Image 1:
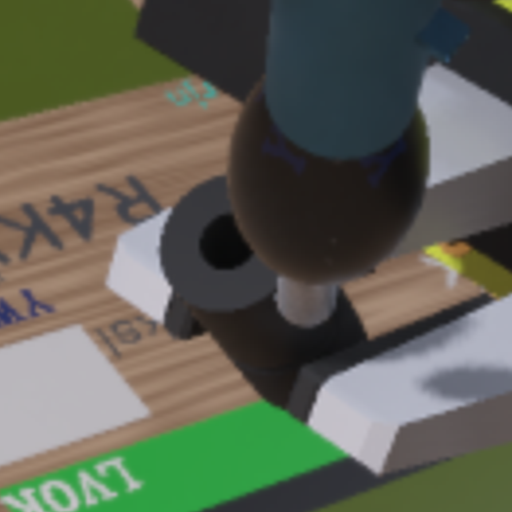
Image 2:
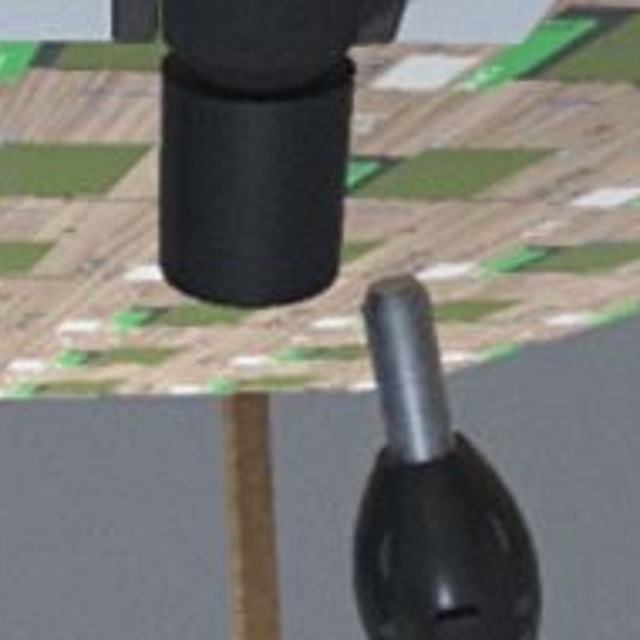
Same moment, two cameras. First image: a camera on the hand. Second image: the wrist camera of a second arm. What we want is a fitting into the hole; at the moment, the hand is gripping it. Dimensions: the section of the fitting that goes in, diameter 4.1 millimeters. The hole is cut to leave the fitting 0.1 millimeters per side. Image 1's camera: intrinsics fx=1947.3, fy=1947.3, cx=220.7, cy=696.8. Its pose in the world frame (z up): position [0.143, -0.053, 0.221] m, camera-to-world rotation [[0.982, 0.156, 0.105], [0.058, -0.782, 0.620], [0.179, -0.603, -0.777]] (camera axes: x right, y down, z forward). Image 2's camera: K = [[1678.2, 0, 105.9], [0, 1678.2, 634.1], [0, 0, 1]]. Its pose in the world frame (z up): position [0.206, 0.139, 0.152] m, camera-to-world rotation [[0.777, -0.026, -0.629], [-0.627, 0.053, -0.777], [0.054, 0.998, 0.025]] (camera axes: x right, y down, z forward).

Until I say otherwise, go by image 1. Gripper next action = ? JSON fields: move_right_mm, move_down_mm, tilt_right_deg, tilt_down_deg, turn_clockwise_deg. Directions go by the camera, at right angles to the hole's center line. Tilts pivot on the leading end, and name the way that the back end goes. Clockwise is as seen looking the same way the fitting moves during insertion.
{"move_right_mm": -5.9, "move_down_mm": -6.0, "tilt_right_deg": -18, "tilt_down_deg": 0, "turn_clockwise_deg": 0}
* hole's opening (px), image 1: [228, 241]
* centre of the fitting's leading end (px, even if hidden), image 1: [305, 304]
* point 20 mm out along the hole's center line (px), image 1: [136, 109]
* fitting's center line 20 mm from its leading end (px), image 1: [327, 170]
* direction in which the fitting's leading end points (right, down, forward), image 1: [-0.02, 0.19, 0.98]
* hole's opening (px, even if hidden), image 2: [249, 266]
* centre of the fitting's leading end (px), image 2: [391, 283]
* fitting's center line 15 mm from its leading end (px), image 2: [433, 513]
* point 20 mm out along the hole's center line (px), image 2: [237, 548]
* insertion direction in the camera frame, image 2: [-0.01, -0.77, -0.63]
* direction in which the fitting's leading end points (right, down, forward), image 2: [-0.25, -0.86, -0.45]
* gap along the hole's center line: 1.7 mm
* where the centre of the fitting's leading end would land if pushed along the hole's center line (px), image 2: [394, 256]
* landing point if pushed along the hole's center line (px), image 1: [311, 313]
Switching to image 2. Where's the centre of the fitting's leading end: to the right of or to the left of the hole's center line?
right
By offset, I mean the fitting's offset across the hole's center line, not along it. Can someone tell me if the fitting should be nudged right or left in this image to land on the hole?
It should be nudged left.
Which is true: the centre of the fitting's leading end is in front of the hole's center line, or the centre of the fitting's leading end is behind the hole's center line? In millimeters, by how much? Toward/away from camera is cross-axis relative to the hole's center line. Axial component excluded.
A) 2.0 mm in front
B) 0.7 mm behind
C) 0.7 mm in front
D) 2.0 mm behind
D
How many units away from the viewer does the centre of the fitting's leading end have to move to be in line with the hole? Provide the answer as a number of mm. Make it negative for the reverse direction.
-2.0
